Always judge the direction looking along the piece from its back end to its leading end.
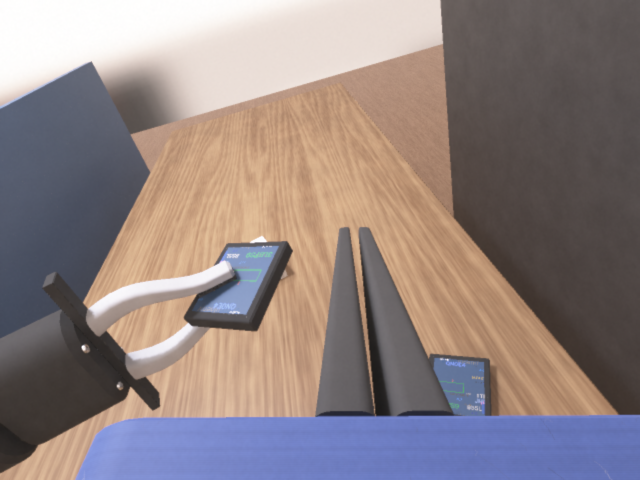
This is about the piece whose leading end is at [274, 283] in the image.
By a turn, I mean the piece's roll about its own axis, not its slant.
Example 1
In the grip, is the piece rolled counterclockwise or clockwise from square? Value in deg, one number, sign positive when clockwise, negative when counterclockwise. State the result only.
10
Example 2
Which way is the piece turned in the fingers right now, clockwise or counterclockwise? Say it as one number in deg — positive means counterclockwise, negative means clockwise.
-10
